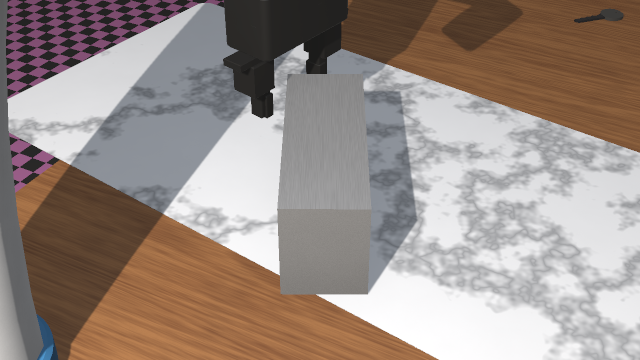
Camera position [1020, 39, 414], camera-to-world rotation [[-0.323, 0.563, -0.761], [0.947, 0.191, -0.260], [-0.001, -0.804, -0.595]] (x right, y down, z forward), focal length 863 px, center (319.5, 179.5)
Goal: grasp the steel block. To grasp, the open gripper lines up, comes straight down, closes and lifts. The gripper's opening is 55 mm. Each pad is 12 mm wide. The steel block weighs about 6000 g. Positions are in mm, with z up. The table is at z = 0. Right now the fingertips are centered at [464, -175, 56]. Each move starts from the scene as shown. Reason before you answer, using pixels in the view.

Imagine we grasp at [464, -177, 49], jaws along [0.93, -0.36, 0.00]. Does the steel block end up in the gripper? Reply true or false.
Open fingertips: [265, 118] and [311, 90]
Their height above the table: 49 mm
Way in: clear.
The fingers overlap it by 25 mm from their tips.
They meet a corner or a slope.
That's too steep for friction to hold.
Answer: false

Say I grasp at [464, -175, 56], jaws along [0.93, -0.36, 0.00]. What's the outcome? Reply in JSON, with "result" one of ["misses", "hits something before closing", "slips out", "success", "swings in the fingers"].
Open fingertips: [267, 111] and [312, 84]
Their height above the table: 56 mm
Way in: clear.
The fingers overlap it by 18 mm from their tips.
They meet a corner or a slope.
That's too steep for friction to hold.
Answer: {"result": "slips out"}
